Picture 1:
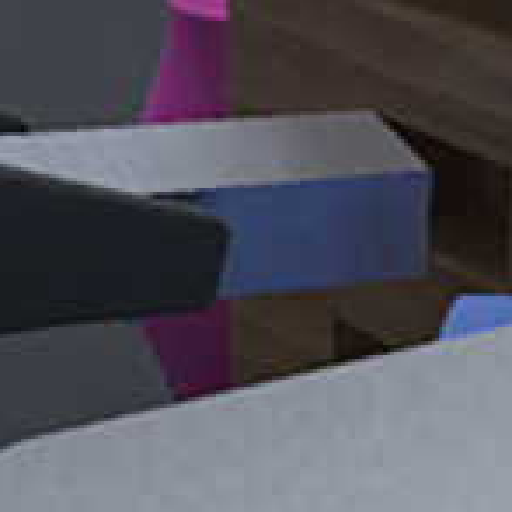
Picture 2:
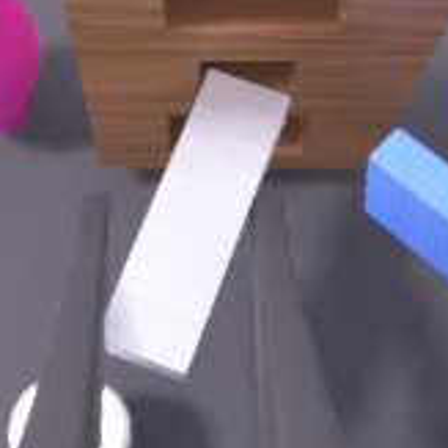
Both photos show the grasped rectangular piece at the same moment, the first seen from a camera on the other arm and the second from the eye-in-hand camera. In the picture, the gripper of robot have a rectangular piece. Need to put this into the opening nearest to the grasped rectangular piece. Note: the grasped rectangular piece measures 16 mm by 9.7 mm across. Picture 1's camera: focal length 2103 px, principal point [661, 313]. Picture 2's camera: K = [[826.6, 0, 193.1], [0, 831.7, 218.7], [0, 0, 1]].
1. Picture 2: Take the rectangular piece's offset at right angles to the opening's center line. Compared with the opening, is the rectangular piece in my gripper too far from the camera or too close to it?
It's too close to the camera.

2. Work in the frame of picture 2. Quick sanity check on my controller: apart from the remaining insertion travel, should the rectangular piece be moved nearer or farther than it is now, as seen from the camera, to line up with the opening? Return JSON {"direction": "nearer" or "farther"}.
{"direction": "farther"}

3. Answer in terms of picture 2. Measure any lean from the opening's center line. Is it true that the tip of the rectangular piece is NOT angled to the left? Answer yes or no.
yes

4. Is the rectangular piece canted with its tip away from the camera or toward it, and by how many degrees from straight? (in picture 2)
Tip away from the camera, 2°
